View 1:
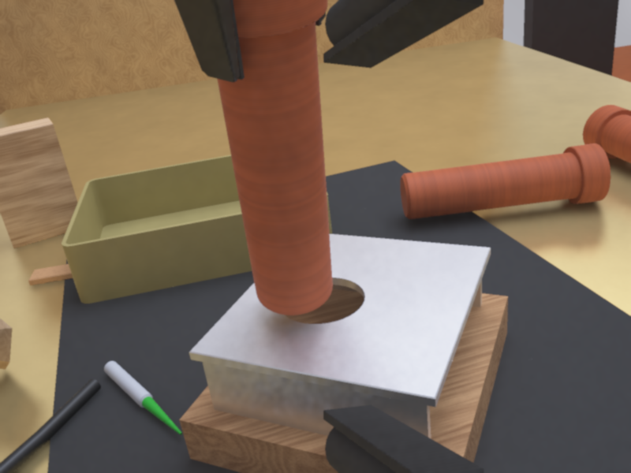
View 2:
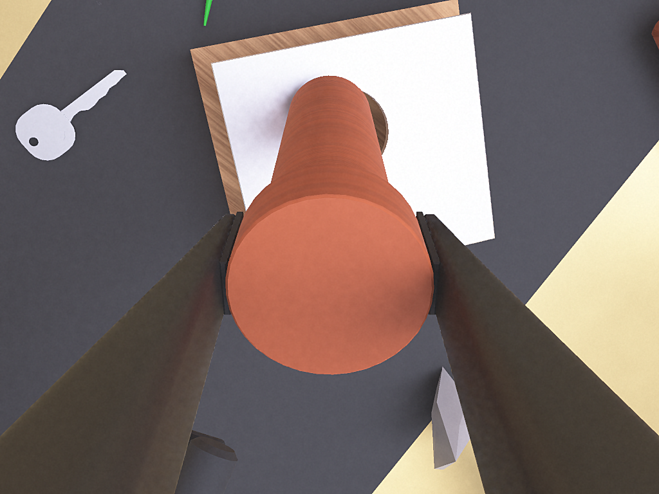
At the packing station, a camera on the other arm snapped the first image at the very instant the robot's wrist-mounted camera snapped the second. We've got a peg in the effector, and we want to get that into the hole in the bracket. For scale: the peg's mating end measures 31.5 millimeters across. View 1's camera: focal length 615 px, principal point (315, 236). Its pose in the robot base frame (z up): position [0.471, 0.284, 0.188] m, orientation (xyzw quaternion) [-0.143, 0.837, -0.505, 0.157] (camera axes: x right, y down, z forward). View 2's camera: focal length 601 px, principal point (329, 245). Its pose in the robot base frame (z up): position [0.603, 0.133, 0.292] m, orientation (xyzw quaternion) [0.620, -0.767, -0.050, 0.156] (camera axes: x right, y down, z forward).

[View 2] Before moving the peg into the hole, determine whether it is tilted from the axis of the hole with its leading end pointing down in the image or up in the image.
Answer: Up
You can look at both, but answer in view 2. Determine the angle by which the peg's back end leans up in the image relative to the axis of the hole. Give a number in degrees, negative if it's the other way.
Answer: -10.3
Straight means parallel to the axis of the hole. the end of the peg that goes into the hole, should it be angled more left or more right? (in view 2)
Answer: left
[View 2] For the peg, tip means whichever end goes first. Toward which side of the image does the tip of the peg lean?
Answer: Right
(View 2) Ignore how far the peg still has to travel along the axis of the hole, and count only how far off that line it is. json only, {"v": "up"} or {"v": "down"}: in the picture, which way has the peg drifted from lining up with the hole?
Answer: {"v": "up"}
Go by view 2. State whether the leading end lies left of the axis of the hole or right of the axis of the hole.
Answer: Left
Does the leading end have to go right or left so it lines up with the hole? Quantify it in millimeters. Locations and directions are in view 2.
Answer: Right, 8 mm
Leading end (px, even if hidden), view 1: (294, 289)
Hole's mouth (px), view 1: (322, 299)
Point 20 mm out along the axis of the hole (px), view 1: (316, 257)
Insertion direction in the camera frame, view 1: [0.12, 0.89, 0.44]
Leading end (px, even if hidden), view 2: (329, 116)
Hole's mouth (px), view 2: (345, 133)
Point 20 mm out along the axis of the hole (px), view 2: (356, 138)
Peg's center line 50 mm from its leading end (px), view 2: (329, 156)
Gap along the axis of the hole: 7 mm
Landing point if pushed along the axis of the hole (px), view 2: (326, 114)
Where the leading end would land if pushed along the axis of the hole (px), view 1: (297, 304)
